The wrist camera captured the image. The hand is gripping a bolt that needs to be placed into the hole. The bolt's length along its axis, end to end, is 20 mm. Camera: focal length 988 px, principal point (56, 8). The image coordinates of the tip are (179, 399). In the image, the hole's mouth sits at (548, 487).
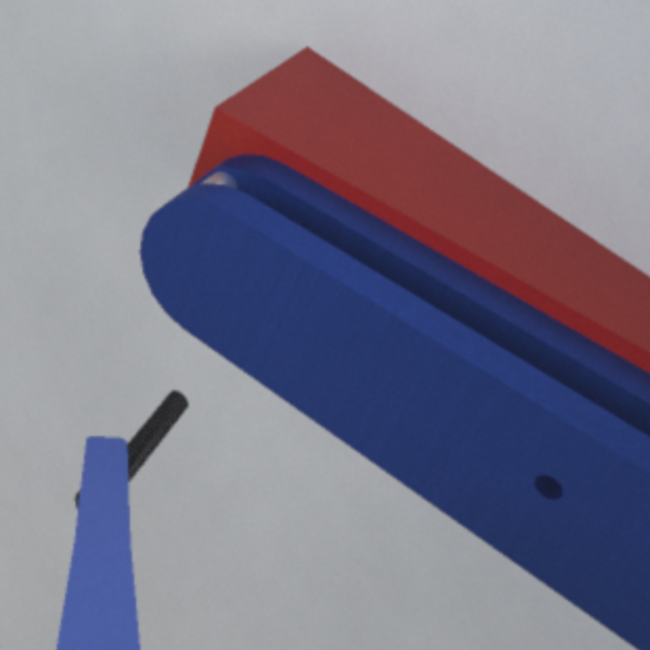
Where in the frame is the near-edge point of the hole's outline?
(555, 479)
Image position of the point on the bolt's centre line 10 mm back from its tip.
(138, 450)
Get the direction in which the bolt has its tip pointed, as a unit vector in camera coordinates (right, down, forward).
[0.59, -0.33, 0.74]
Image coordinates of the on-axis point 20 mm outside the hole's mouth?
(505, 597)
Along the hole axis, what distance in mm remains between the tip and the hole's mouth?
23 mm
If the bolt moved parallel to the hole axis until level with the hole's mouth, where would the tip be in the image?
(259, 316)
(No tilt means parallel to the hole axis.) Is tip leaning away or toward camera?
toward
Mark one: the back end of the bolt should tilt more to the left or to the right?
left
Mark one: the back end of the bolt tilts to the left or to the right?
right
